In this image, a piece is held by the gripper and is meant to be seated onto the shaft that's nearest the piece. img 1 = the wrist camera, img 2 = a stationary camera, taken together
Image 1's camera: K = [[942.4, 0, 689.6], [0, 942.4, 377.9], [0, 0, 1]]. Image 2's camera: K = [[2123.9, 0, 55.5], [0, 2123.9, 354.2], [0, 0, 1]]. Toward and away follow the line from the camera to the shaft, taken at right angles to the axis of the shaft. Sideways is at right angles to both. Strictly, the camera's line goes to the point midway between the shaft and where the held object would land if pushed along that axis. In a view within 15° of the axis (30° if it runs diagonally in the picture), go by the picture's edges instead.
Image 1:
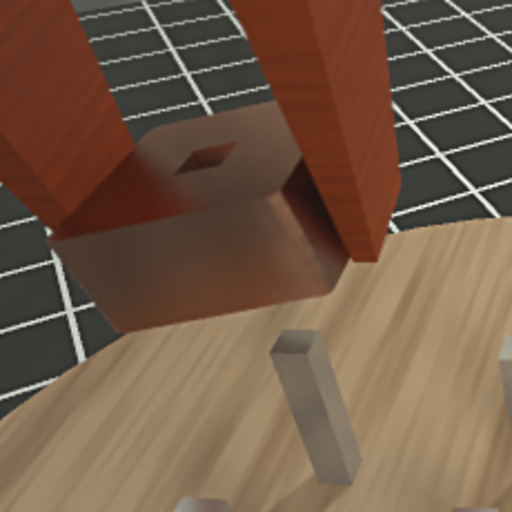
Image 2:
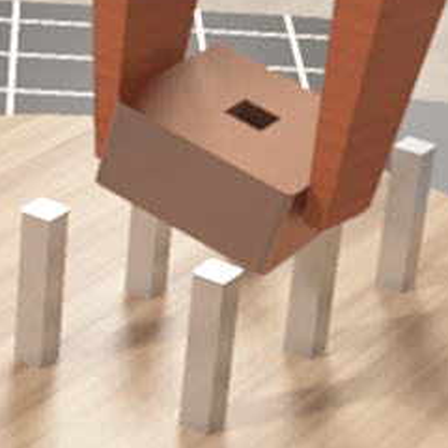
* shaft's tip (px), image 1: (294, 341)
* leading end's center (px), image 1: (262, 249)
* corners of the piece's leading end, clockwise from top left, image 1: (205, 212), (392, 174), (333, 295), (113, 337)
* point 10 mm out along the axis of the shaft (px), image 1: (277, 291)
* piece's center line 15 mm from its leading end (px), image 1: (210, 163)
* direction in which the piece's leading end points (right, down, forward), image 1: [0.21, 0.74, 0.64]
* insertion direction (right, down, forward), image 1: [0.00, 0.75, 0.66]
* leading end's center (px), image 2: (225, 195)
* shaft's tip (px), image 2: (217, 271)
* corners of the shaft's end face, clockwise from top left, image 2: (193, 271), (212, 259), (242, 270), (223, 282)
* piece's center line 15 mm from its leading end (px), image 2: (251, 119)
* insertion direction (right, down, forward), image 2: [-0.06, 0.87, 0.48]
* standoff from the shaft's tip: 15.8 mm
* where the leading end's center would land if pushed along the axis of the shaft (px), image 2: (217, 279)
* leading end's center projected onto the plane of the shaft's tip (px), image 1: (291, 330)
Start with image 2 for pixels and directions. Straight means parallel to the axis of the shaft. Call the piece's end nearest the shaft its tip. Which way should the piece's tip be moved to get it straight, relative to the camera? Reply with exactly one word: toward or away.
toward
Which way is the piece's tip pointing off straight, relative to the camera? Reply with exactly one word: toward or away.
away
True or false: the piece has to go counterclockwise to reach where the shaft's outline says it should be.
False.
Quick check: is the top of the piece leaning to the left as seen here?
No.
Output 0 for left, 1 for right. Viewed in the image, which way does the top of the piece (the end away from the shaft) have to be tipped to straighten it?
0
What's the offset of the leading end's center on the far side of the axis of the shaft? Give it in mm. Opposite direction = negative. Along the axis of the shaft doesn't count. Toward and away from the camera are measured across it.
-3.1
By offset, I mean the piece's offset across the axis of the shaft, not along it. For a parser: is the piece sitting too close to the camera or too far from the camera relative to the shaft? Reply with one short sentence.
It is too close to the camera.
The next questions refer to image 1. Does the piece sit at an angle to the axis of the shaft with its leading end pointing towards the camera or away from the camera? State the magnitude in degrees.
towards, 6 degrees
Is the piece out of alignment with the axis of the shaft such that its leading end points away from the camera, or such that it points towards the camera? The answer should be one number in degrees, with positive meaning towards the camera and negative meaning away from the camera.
+6
